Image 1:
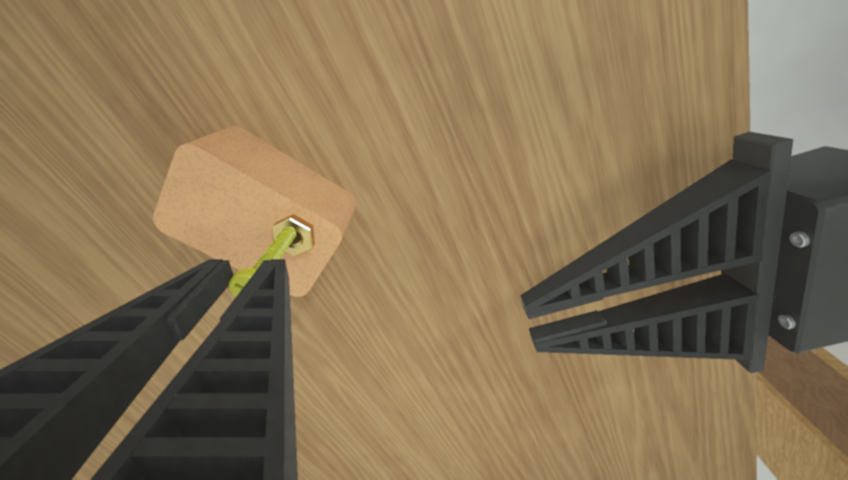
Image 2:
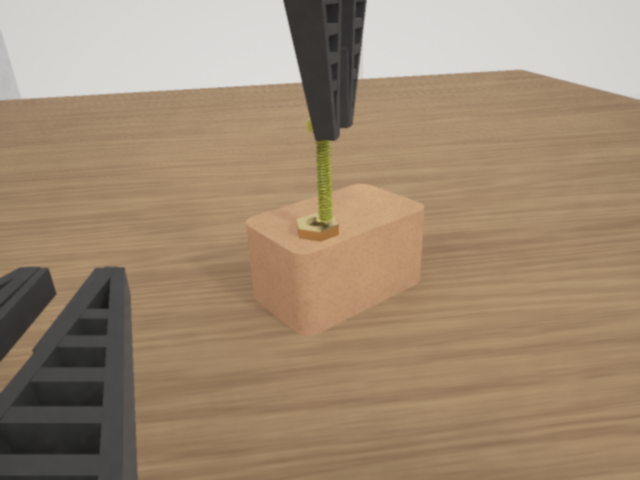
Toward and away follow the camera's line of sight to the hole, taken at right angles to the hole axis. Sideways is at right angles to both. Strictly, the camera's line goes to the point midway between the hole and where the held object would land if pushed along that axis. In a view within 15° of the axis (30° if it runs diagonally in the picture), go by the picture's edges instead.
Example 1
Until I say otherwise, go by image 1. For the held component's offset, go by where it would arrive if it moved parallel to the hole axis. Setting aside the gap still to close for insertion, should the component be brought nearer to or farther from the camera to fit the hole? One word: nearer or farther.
farther
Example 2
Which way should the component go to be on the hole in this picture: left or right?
right
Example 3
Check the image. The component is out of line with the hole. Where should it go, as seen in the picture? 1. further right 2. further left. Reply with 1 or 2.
1
